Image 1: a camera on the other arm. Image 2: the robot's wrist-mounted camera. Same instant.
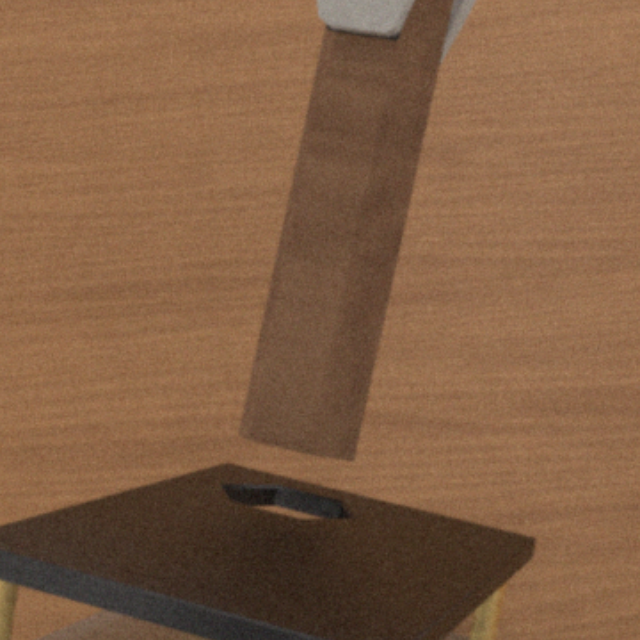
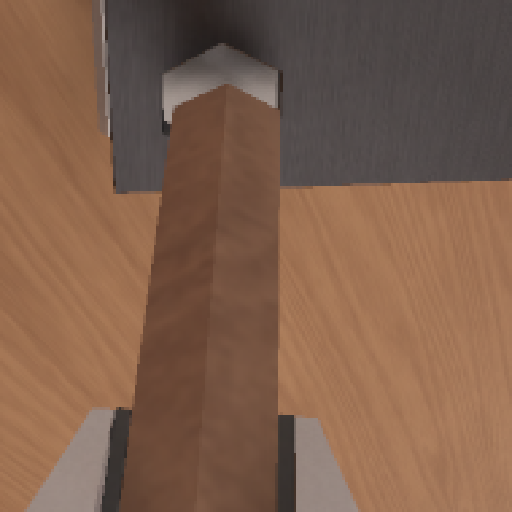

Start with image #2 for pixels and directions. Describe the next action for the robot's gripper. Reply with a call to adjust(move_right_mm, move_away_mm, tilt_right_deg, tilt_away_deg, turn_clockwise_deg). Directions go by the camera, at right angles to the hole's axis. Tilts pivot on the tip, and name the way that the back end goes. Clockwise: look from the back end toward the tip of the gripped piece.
adjust(-0.2, -0.5, 7, 1, 0)
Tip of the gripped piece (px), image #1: (295, 448)
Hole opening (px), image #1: (288, 501)
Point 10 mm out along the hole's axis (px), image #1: (298, 448)
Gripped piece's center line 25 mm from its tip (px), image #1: (323, 315)
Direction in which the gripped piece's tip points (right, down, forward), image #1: [-0.21, 0.98, 0.04]
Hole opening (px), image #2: (221, 102)
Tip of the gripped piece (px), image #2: (226, 133)
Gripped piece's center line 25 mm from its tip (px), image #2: (220, 217)
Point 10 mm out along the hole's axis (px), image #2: (225, 131)
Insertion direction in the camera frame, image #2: [-0.09, -0.63, 0.77]
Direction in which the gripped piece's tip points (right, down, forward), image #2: [0.03, -0.63, 0.77]
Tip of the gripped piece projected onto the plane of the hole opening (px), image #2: (222, 104)
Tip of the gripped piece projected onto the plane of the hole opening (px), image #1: (285, 500)
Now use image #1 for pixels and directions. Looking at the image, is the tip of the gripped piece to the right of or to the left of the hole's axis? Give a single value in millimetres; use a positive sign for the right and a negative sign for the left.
-1
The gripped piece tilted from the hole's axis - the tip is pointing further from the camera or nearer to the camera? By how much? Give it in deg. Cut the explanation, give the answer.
7 degrees nearer
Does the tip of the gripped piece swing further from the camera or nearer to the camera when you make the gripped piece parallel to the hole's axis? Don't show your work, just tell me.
Further
